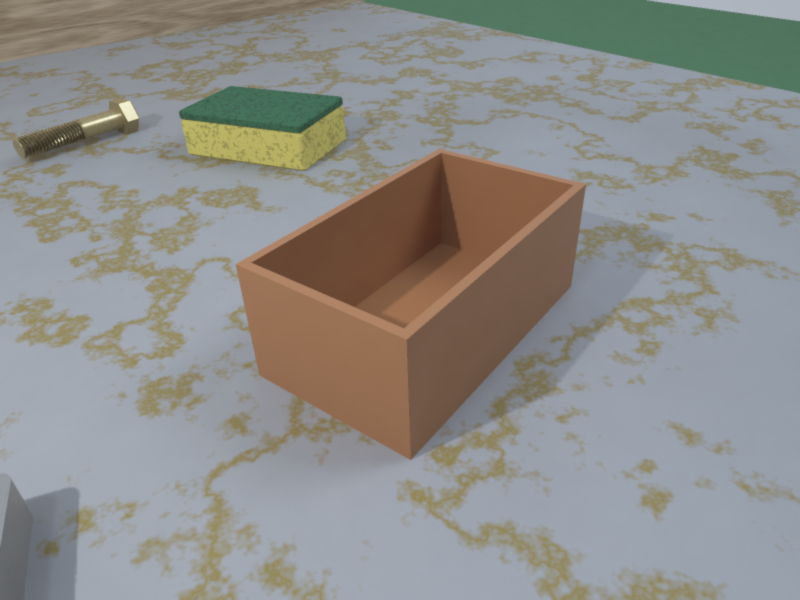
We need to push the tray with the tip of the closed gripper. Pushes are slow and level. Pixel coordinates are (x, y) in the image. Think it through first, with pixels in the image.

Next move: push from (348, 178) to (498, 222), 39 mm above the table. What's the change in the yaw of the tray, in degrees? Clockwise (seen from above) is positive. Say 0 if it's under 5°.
Center of mass: (427, 288)
Looking along the push, its line passes 40 mm left of the center of mass.
Pushing on the left turns it clockwise.
Answer: 35
